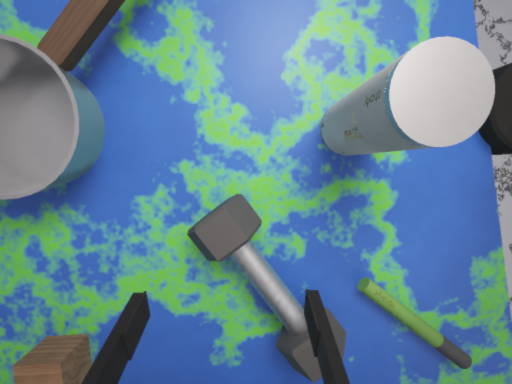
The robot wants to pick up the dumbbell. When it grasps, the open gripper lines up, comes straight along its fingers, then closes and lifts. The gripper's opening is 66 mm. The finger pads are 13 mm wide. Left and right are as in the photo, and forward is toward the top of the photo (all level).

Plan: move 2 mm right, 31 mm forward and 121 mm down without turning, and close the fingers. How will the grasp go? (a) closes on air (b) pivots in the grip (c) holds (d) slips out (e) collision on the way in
d

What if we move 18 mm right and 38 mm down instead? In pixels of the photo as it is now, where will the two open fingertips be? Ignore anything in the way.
(205, 268) and (322, 267)

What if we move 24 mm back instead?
(152, 356) and (304, 353)

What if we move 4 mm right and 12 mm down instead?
(166, 289) and (307, 287)

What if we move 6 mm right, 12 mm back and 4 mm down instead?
(166, 323) and (315, 321)
